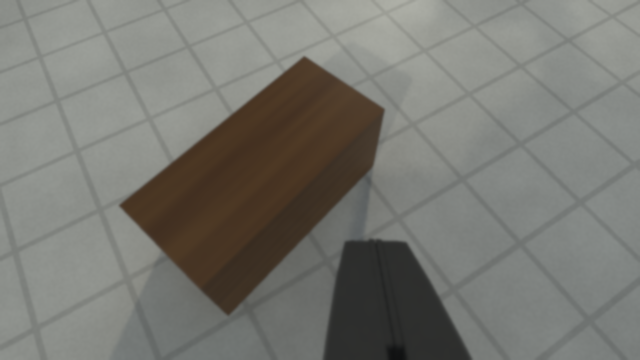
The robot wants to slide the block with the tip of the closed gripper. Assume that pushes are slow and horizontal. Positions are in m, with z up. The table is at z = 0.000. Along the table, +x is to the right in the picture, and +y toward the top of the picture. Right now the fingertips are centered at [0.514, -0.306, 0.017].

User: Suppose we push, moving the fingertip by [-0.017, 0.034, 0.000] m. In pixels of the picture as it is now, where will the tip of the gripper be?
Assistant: [308, 137]

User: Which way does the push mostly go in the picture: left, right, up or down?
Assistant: up

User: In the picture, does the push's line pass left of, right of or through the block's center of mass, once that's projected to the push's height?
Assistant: Right of it

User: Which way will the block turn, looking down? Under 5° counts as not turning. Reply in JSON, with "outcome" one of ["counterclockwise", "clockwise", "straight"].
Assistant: {"outcome": "counterclockwise"}

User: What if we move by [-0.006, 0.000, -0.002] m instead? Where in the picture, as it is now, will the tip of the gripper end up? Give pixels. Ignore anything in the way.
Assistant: [347, 253]

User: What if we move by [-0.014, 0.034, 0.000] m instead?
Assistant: [317, 137]
